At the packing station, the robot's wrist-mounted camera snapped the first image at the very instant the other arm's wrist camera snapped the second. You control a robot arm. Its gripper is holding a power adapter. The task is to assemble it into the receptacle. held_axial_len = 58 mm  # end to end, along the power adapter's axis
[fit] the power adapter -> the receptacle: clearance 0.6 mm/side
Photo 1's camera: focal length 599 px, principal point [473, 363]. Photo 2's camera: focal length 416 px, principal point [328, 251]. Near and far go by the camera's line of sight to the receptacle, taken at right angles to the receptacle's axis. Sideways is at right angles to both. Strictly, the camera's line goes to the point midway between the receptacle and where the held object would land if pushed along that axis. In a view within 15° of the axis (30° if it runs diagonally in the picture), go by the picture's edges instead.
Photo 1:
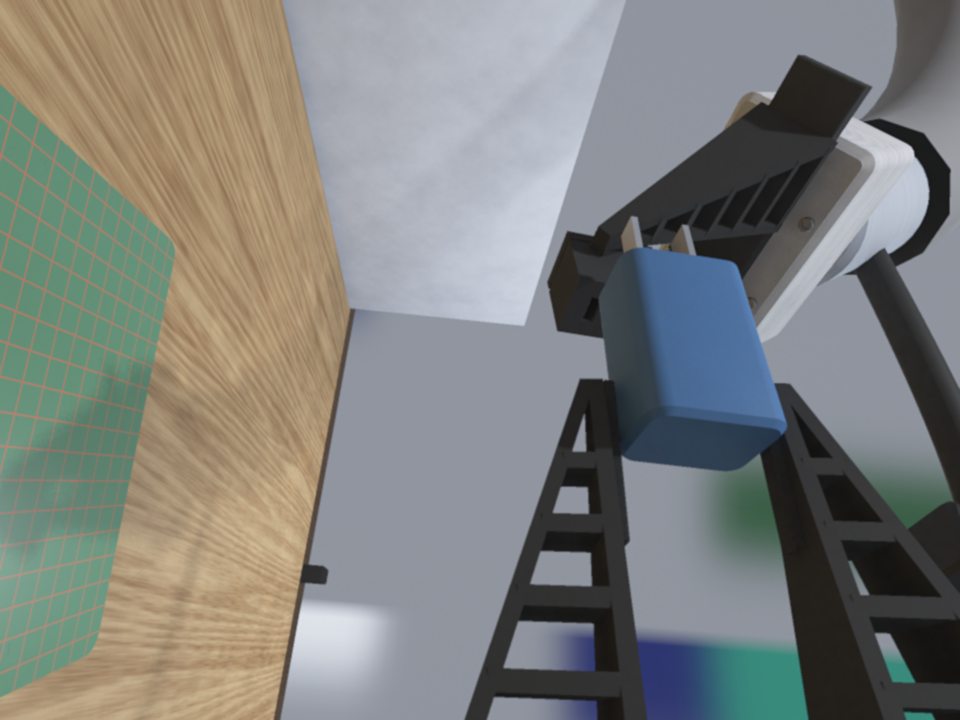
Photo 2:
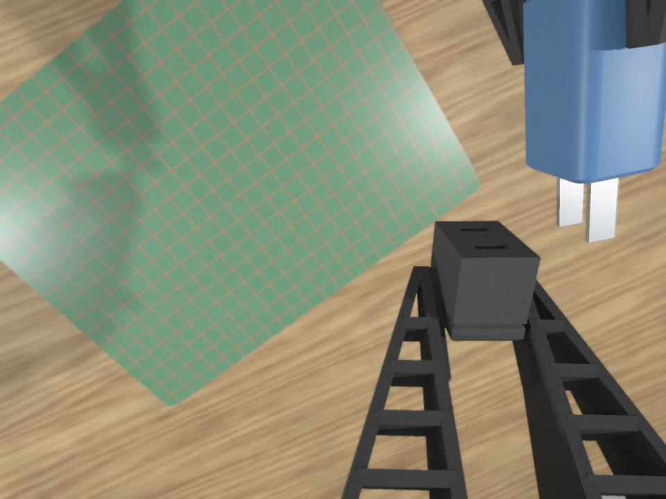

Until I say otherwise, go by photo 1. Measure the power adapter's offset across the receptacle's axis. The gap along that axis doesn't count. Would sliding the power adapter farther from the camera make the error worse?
No
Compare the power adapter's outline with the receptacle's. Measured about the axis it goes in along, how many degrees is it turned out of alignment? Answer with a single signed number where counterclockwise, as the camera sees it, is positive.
+3 degrees
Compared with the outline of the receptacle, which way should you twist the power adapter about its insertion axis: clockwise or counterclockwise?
Twist it clockwise.
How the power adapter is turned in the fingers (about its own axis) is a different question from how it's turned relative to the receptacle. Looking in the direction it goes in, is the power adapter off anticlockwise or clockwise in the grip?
clockwise
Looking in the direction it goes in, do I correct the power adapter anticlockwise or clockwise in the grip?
anticlockwise
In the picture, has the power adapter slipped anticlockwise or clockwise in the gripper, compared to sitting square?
clockwise
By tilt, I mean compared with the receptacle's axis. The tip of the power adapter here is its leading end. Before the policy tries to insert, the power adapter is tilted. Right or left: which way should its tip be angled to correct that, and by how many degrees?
Left, 8 degrees
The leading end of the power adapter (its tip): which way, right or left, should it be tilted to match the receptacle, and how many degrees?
Left, 8°
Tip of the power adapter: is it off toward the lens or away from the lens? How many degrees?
Toward the lens, 7°
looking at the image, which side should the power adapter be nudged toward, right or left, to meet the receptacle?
left
